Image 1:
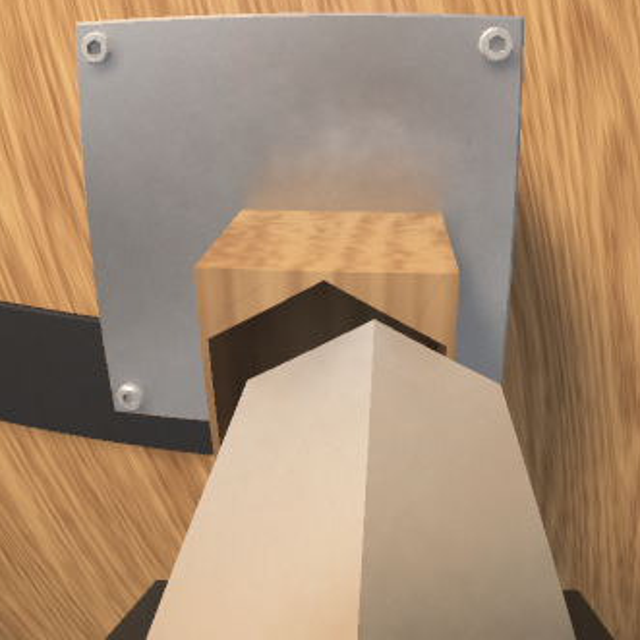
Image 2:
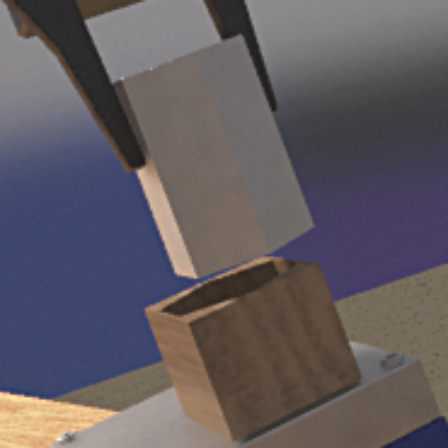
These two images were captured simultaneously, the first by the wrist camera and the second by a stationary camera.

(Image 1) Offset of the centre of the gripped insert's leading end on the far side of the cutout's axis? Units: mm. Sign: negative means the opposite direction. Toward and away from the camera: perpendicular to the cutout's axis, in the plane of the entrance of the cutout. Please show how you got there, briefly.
Image 1: leading end at [373, 444], cutout at [326, 403]
Image 2: leading end at [244, 250], cutout at [228, 286]
Let g be the gap along the axis, d the offset away from image 1's camera, and s the offset to the right in image 1
s ≈ 7.6 mm
In image 1 it looks 5.0 mm out along the axis: 0.54 g + 0.84 d - 0.06 s = 5.0
In image 2 it looks 7.6 mm out along the axis: 0.98 g - 0.17 d + 0.03 s = 7.6
Solving: g = 7.8 mm, d = 1.5 mm
Final answer: 1.5

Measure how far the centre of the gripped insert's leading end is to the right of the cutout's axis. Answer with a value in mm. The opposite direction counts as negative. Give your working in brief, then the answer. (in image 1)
Leading end at [373, 444], cutout at [326, 403]
Gap along the axis ≈ 7.7 mm
Pushed straight in, it lands at [374, 415]
Its miss has a component of 48.6 px to the right
Scale that way ≈ 6.38 px/mm
Offset = 48.6 / 6.38 = 7.6 mm
Final answer: 7.6
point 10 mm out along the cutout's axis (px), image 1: [320, 439]
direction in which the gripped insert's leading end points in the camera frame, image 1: [0.03, -0.21, 0.98]
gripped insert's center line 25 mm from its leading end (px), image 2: [212, 166]
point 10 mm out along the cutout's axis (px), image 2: [215, 253]
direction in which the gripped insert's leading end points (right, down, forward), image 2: [0.35, 0.93, 0.05]
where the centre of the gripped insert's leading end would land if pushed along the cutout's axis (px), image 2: [254, 276]
